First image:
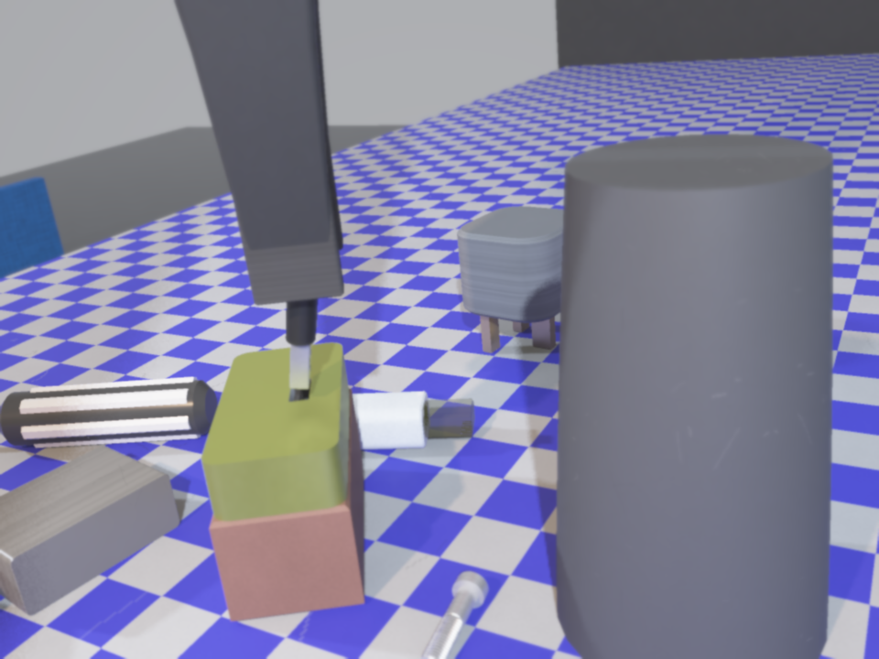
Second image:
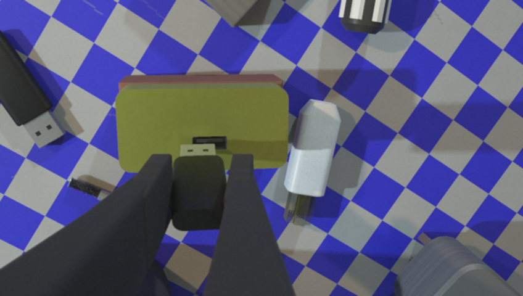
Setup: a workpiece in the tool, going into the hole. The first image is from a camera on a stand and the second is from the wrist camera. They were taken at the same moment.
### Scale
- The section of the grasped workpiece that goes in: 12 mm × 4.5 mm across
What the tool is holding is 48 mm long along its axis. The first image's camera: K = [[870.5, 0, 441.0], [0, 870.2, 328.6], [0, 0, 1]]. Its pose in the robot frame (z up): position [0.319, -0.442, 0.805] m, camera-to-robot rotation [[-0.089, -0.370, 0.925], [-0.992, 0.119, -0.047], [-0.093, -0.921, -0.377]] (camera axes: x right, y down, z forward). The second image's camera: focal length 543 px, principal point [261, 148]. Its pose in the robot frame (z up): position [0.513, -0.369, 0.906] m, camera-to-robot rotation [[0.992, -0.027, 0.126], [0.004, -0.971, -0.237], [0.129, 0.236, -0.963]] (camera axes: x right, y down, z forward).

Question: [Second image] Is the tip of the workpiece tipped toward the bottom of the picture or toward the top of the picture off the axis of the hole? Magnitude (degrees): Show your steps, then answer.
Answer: Tip at [197, 149]
30 mm back along its center line: [199, 189]
If it were straight, that would be at [199, 173]
The difference has a component of 16.4 px toward the bottom of the picture
At about 3.13 px/mm, that's 16.4 / 3.13 = 5.2 mm
Its back end leans asin(5.2 / 30) = 10° that way, so its tip points toward the top of the picture
So: up, 10 degrees

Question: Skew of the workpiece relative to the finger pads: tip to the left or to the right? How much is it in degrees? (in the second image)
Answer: left, 7 degrees

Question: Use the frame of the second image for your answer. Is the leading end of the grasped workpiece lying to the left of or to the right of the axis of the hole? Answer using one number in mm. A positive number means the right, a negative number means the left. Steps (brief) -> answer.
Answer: Tip at [197, 149], hole at [209, 143]
Gap along the axis ≈ 5.0 mm
Pushed straight in, it lands at [197, 146]
Its miss has a component of 12.3 px to the left
Scale that way ≈ 2.75 px/mm
Offset = 12.3 / 2.75 = 4.5 mm
So: -4.5

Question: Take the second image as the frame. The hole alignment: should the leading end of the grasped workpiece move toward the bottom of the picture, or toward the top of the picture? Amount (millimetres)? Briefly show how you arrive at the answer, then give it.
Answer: Tip at [197, 149], hole at [209, 143]
Gap along the axis ≈ 5.0 mm
Pushed straight in, it lands at [197, 146]
Its miss has a component of 2.9 px toward the bottom of the picture
Scale that way ≈ 2.66 px/mm
Offset = 2.9 / 2.66 = 1.1 mm
So: up, 1.1 mm

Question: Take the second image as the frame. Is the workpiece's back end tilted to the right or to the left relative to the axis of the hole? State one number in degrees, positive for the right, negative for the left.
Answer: 0
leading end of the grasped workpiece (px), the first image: [300, 378]
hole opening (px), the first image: [300, 389]
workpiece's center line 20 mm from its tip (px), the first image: [302, 302]
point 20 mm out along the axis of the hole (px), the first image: [287, 316]
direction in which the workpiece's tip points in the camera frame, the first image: [-0.08, 0.93, 0.36]
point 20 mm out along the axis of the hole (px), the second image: [212, 157]
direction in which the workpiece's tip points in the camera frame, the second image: [-0.13, -0.40, 0.91]
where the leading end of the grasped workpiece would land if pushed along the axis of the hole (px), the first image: [303, 397]
